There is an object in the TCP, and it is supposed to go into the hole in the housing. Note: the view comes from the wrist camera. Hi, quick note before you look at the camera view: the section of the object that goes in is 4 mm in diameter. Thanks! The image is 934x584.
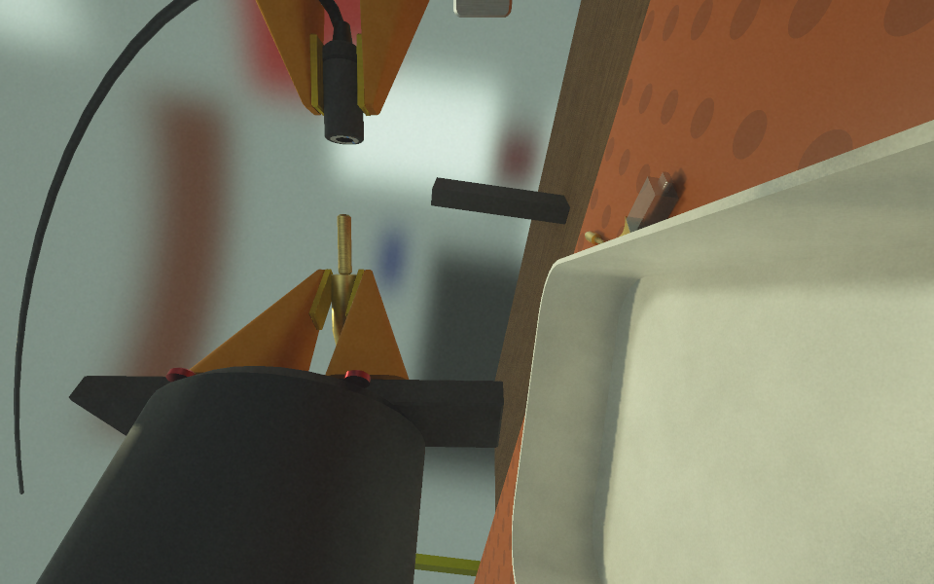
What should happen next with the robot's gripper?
Move the object 0.5 mm to the right and 8.3 mm nearer to the camera. Then slide it straight in.
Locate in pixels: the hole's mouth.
[344, 139]
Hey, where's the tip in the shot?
[344, 214]
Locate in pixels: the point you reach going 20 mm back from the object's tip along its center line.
[345, 281]
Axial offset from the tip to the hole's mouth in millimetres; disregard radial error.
19.6 mm
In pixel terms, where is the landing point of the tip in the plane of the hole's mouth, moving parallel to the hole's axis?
[342, 147]
